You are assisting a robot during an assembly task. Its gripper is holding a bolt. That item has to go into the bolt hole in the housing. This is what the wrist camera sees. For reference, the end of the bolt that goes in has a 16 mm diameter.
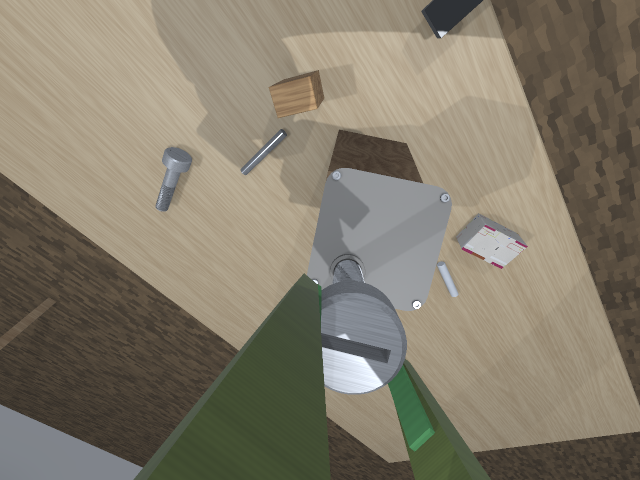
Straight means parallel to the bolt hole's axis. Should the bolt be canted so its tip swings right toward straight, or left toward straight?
Left
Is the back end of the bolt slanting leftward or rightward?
It slants leftward.
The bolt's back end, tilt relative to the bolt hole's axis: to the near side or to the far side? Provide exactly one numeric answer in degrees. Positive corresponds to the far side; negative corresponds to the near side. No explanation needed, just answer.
-2
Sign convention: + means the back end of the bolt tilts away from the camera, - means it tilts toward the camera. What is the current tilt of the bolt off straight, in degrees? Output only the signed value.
-2
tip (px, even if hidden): [347, 272]
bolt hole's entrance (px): [347, 272]
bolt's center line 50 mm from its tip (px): [349, 301]
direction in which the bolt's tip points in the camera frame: [0.08, -0.12, 0.99]
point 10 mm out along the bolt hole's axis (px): [348, 277]
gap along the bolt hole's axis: 1 mm
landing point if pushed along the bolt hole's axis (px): [347, 272]
